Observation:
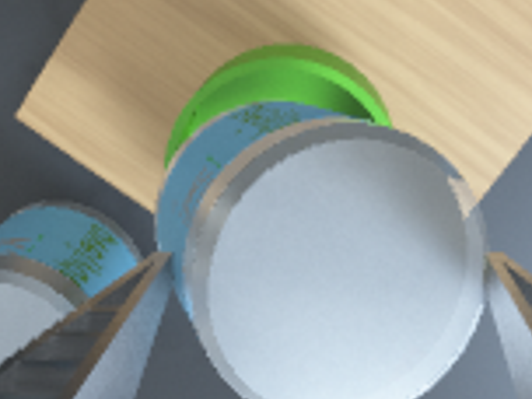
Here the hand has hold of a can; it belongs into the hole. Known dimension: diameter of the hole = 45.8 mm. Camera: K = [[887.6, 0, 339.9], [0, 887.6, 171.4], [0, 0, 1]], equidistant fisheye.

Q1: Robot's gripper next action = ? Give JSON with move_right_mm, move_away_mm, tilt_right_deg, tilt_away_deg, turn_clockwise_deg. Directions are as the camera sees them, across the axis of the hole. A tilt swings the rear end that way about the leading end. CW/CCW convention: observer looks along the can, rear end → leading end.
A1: {"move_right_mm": 0.5, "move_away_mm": -2.6, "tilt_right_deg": -16, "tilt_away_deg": 11, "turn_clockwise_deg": 0}

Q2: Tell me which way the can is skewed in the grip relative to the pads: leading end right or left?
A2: left
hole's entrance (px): (281, 176)
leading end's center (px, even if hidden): (270, 216)
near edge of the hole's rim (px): (306, 71)
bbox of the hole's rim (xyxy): [174, 68, 390, 276]
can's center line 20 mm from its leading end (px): (297, 239)
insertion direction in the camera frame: [0.00, -0.28, 0.96]
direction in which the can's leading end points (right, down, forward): [-0.31, -0.14, 0.94]

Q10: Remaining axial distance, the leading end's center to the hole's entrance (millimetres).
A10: Unclear from this far: probably 10 to 30 mm. A closer look would help.
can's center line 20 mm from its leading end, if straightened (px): (261, 254)
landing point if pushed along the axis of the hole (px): (276, 186)
